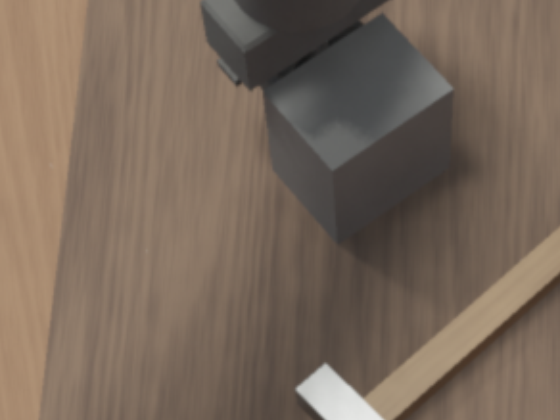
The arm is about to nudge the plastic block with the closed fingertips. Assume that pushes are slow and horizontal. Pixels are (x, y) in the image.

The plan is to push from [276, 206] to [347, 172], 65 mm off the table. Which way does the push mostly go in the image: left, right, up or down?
right

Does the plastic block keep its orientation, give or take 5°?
No.
